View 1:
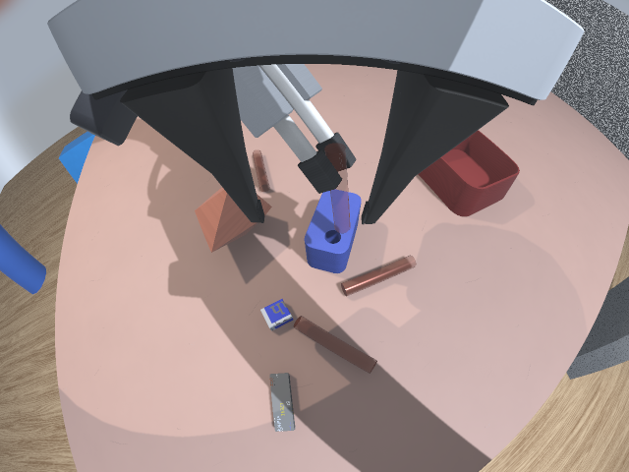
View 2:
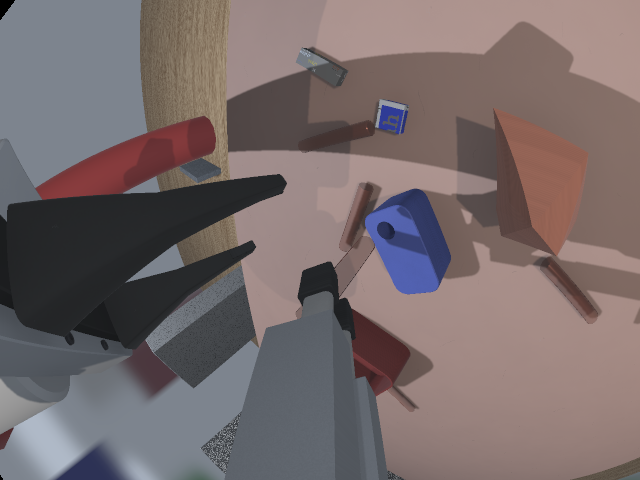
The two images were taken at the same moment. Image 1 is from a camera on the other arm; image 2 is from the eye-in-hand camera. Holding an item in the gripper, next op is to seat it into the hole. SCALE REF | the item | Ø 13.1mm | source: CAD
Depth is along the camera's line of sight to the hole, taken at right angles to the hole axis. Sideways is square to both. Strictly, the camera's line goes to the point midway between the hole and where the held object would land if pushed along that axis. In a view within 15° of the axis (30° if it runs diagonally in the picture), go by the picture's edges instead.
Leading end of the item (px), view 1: x=342, y=228
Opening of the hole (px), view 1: x=332, y=236
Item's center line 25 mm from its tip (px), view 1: x=340, y=206
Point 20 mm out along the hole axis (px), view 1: x=333, y=223
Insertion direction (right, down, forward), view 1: [0.04, 0.56, 0.83]
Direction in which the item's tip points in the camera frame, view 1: [0.13, 0.63, 0.77]
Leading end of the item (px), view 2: x=366, y=243
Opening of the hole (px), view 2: x=385, y=230
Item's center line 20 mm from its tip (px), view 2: x=355, y=258
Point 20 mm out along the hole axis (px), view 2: x=372, y=243
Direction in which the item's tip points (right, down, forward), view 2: [0.49, -0.50, 0.71]
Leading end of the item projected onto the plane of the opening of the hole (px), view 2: x=377, y=233
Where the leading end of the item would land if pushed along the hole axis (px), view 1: x=341, y=238
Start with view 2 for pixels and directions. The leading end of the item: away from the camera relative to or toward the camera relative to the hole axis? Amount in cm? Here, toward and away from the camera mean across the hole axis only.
0.75 cm away
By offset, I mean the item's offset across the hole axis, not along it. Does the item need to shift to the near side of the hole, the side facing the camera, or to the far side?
near
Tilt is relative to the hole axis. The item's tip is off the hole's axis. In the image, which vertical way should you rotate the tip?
Down
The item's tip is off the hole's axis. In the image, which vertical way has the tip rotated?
Up
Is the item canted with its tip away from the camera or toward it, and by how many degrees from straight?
Tip away from the camera, 5°
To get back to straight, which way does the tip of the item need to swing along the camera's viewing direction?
Toward the camera
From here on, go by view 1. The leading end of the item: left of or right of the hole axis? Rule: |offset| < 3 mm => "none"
Right
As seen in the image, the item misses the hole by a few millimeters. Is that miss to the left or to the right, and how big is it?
To the right, 7.9 mm
